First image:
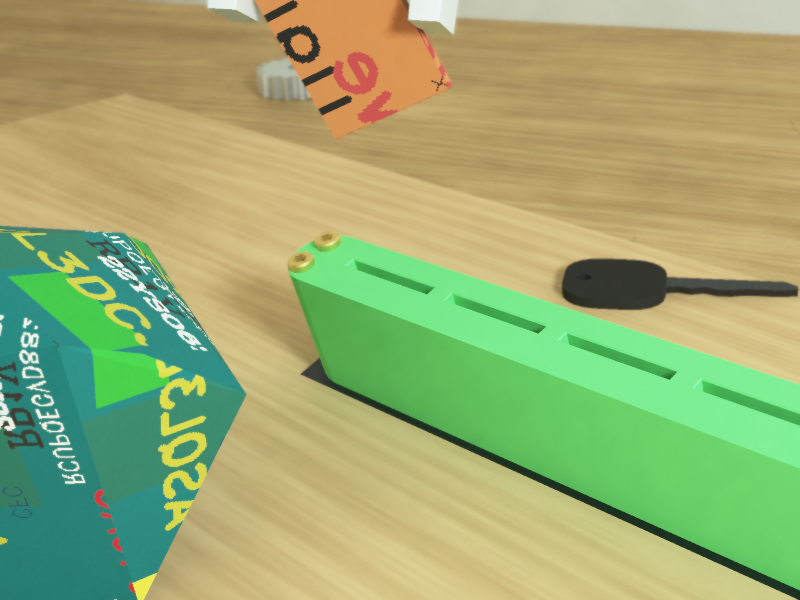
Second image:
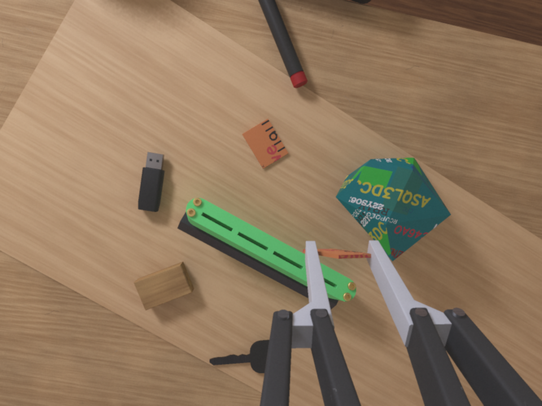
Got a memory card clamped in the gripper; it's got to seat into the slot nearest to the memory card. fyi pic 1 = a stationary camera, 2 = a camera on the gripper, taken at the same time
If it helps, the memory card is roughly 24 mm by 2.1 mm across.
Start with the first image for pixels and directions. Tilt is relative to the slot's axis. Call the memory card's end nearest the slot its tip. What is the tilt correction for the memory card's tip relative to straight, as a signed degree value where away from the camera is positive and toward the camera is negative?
+14.5°
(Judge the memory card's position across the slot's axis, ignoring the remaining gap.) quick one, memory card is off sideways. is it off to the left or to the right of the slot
to the left
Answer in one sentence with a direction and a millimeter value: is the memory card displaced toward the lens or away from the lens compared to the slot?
It is displaced 1.7 mm toward the lens.
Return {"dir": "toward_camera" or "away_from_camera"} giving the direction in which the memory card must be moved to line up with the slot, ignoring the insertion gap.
{"dir": "away_from_camera"}
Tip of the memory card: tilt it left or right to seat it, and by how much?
Left by 13.9°
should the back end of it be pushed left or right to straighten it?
right
